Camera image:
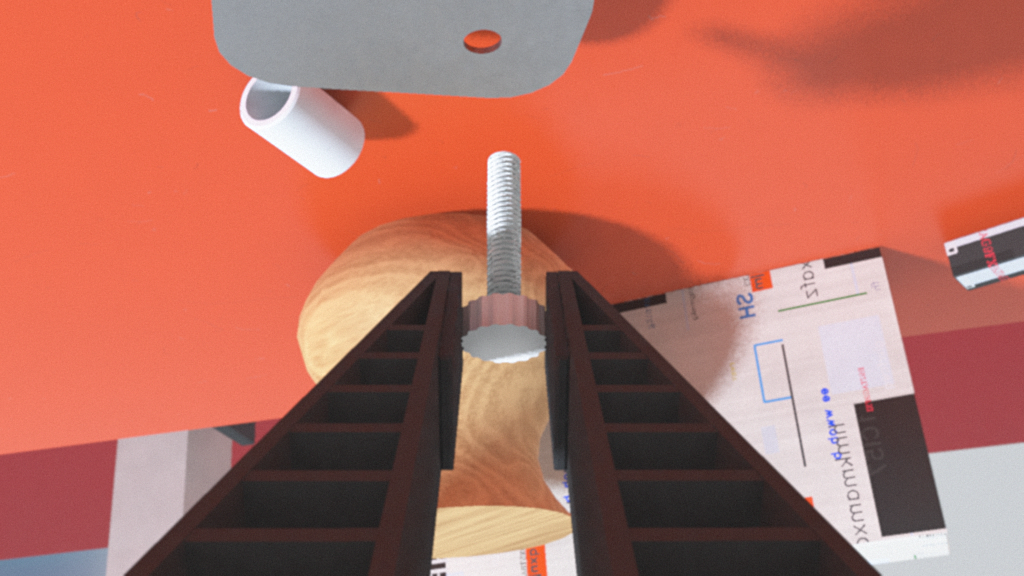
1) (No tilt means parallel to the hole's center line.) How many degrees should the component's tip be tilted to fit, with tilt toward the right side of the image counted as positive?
-4°

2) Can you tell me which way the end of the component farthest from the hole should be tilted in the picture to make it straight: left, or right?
Right

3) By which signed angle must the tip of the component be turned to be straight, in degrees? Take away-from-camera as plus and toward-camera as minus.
-5°

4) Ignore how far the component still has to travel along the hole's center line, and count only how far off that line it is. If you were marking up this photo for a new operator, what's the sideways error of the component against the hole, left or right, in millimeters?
Right, 2.4 mm

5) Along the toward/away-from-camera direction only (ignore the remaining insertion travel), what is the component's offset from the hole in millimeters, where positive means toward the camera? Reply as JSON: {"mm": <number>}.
{"mm": -2.2}
